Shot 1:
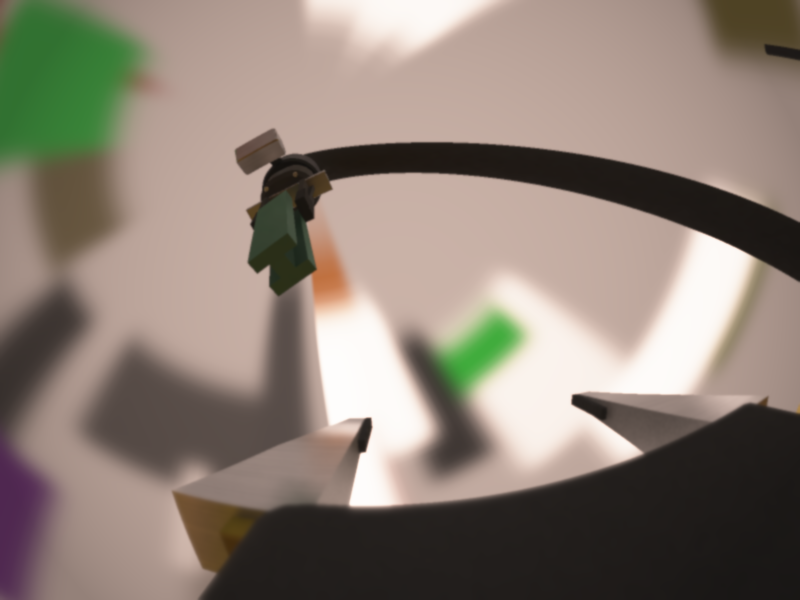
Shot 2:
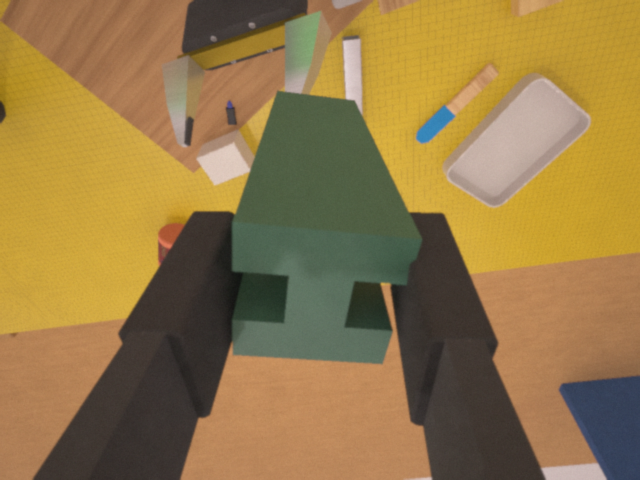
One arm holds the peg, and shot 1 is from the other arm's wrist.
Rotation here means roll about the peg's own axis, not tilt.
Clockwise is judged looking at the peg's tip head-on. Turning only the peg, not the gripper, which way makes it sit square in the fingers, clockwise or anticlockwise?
clockwise

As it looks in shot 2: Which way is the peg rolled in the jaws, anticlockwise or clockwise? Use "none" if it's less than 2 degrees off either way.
clockwise

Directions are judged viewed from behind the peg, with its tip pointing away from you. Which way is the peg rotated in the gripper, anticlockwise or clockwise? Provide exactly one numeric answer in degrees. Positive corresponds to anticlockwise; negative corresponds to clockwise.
-8.2

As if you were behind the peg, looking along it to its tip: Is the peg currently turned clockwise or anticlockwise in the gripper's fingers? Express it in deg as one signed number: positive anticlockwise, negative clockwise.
-8.2
